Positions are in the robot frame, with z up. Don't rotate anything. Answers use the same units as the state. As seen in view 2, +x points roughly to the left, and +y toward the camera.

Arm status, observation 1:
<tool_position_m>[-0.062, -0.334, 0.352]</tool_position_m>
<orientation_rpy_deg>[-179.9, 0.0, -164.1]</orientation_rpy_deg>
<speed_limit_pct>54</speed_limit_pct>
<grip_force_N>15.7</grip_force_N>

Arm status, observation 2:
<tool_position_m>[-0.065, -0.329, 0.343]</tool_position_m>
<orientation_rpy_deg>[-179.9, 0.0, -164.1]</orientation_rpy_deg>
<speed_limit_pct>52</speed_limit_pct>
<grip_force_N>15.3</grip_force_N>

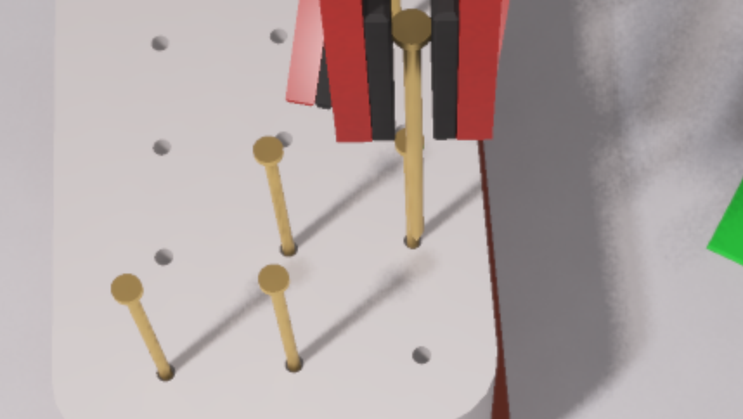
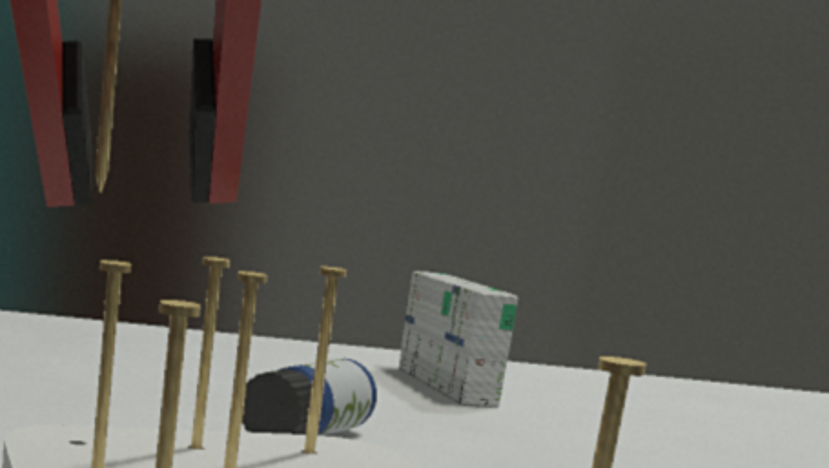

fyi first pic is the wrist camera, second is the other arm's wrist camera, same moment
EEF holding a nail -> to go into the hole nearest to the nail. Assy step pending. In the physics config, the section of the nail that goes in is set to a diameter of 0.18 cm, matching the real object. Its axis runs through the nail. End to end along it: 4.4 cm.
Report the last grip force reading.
15.3 N
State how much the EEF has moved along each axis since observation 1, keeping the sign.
[-0.003, 0.005, -0.009]
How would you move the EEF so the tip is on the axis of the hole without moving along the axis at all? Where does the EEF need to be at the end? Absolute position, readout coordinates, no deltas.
[-0.065, -0.329, 0.343]
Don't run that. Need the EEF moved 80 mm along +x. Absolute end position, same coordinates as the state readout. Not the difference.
[0.015, -0.329, 0.343]
